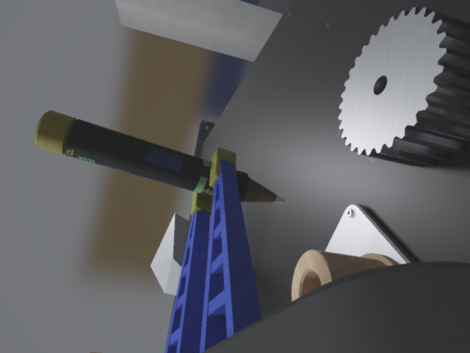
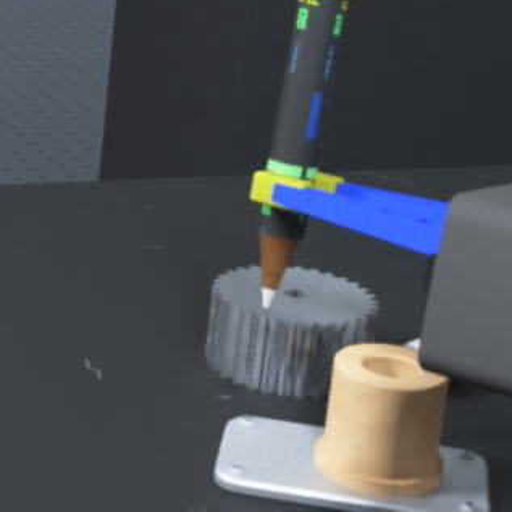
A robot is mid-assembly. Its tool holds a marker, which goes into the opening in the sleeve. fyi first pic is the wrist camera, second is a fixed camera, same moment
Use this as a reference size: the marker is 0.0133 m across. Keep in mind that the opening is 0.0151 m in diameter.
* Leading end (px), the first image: (284, 201)
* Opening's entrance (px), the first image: (309, 293)
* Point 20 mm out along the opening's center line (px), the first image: (256, 286)
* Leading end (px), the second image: (266, 306)
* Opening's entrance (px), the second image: (391, 365)
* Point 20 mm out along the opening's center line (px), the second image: (401, 293)
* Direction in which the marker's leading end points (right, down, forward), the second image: [-0.17, 0.98, 0.09]
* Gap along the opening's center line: 5.3 mm
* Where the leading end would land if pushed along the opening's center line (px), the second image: (263, 325)
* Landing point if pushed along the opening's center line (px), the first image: (295, 203)
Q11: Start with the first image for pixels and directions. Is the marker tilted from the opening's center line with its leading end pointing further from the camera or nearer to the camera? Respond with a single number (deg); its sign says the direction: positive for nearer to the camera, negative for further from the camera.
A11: -7.7
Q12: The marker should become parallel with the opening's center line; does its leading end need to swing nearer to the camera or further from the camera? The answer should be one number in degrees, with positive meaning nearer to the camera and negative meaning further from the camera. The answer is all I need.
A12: +7.7
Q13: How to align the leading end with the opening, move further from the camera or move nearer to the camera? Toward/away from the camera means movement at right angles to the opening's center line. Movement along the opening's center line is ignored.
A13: Nearer
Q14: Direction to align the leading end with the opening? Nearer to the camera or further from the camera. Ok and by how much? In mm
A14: Nearer, 19.3 mm
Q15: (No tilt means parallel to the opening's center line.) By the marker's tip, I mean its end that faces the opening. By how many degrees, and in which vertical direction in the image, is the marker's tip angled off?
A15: 4.7° down
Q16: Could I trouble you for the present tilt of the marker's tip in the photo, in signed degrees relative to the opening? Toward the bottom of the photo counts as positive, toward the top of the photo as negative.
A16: +4.7°
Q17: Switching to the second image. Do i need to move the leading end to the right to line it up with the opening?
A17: Yes
